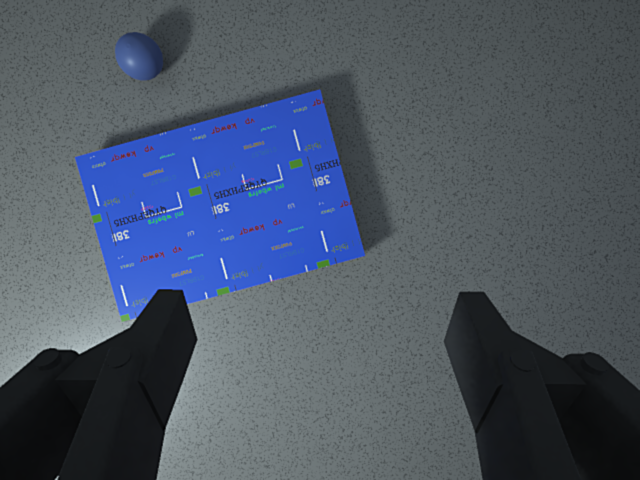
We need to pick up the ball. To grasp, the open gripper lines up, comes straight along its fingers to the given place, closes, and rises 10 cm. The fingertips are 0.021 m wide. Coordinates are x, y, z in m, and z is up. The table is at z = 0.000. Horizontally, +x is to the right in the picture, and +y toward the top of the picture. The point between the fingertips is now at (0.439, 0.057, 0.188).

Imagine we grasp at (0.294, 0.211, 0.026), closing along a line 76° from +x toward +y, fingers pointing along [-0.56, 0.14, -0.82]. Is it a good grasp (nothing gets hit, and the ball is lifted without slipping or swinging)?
Yes
